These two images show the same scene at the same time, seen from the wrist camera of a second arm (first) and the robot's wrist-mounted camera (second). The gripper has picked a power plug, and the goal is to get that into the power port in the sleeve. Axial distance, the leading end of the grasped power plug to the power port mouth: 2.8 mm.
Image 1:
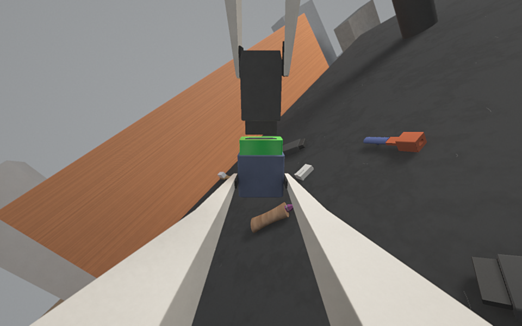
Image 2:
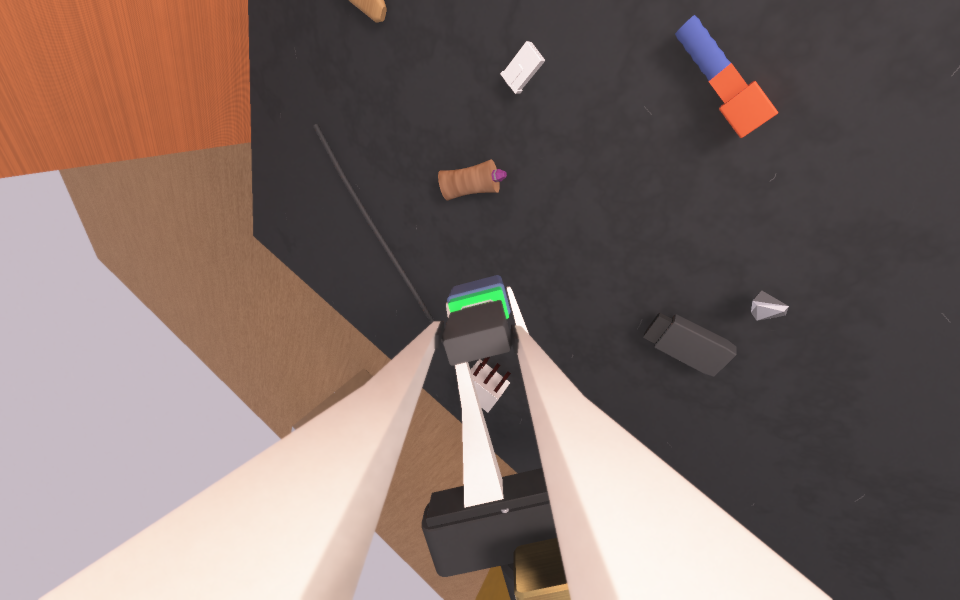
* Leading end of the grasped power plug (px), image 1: (261, 133)
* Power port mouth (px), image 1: (260, 138)
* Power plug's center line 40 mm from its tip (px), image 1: (260, 66)
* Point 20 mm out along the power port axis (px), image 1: (260, 106)
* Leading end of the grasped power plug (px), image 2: (478, 312)
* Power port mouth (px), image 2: (478, 310)
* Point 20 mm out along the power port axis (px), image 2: (478, 322)
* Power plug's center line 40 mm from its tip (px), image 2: (477, 339)
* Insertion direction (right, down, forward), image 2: [0.01, -0.22, 0.98]
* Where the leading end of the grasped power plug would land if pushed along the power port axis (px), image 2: (478, 310)
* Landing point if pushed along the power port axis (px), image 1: (261, 138)

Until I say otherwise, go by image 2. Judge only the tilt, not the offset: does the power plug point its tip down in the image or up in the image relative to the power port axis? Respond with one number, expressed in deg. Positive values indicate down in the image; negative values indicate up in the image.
0

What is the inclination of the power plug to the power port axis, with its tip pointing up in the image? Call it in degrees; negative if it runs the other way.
0
